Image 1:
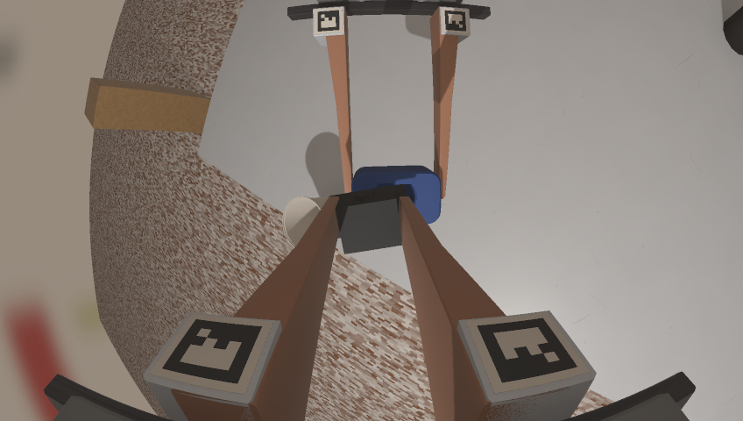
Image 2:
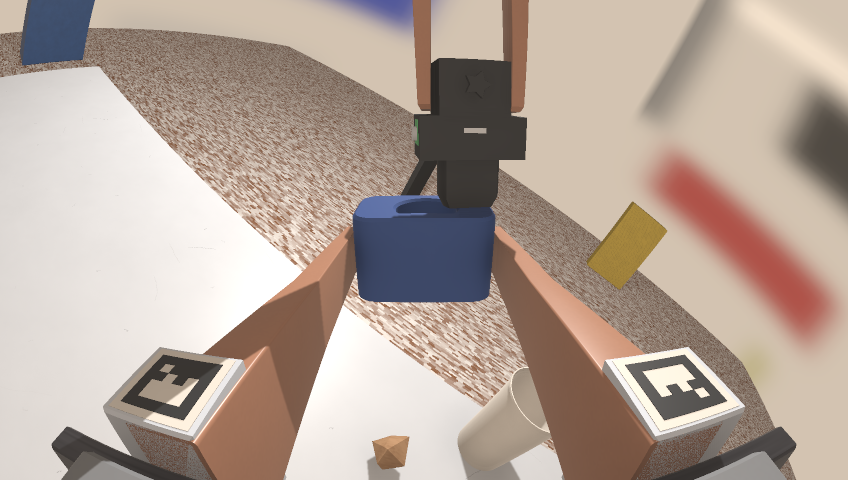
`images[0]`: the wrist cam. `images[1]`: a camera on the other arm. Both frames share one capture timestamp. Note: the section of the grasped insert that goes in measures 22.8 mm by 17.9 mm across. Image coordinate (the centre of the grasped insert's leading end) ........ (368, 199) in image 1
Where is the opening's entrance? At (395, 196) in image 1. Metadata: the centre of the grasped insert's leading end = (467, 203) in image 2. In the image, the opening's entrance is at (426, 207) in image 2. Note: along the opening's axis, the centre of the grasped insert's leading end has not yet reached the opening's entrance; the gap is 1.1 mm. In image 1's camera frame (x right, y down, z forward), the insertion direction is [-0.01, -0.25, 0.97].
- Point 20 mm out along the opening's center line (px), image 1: (398, 204)
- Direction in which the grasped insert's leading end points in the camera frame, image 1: [-0.02, -0.25, 0.97]
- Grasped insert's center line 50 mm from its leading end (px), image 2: (468, 69)
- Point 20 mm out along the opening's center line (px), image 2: (426, 154)
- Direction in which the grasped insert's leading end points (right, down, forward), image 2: [0.01, 0.93, 0.37]
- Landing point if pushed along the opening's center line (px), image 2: (467, 206)
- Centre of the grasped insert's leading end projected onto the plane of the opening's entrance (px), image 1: (368, 198)
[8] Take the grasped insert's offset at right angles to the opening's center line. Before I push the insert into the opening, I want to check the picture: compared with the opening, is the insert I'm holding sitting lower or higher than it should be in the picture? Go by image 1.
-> lower
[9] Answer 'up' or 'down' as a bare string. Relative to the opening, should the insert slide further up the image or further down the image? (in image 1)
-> up
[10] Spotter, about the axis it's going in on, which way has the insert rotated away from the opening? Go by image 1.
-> Counterclockwise
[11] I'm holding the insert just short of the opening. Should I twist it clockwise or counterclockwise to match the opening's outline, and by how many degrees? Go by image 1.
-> Clockwise, 7 degrees.
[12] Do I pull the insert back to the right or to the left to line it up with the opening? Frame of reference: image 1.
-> right
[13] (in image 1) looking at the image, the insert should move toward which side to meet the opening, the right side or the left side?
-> the right side
